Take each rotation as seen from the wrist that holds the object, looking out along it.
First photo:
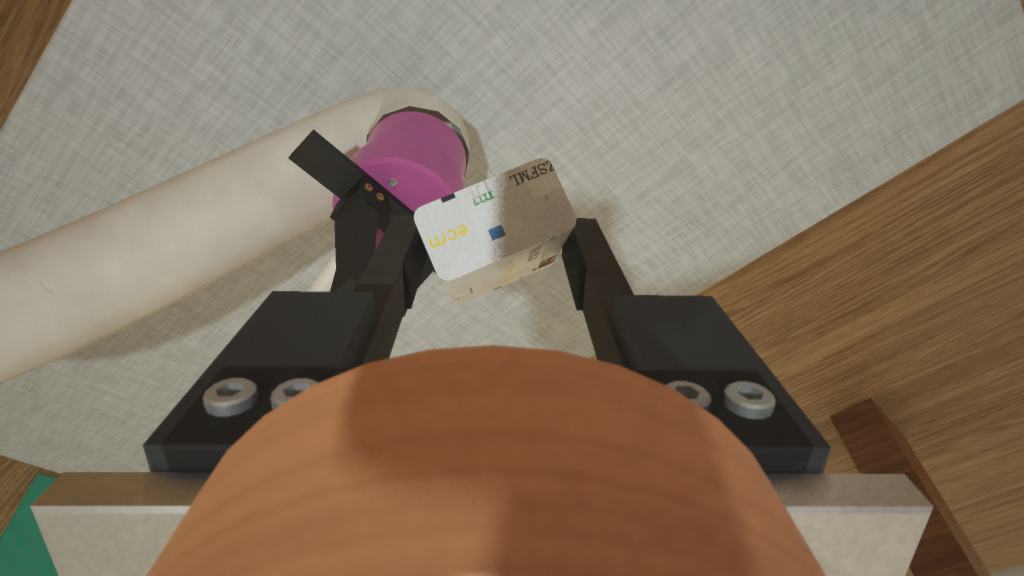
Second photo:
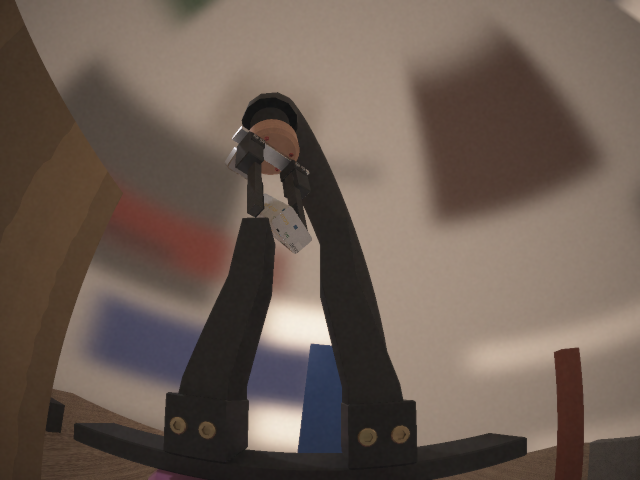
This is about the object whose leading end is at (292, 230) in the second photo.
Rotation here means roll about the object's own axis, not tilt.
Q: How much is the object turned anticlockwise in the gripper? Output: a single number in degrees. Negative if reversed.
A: 24
